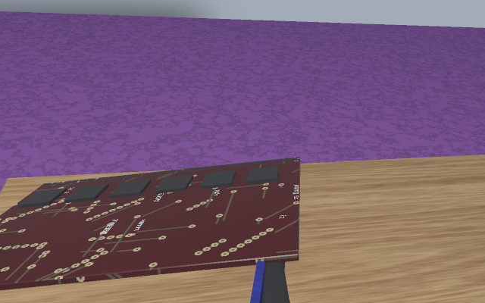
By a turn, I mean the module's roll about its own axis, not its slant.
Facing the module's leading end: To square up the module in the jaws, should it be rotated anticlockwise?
Yes
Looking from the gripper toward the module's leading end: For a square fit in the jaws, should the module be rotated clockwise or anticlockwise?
Clockwise
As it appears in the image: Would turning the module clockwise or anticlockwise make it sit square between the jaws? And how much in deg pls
12 deg clockwise
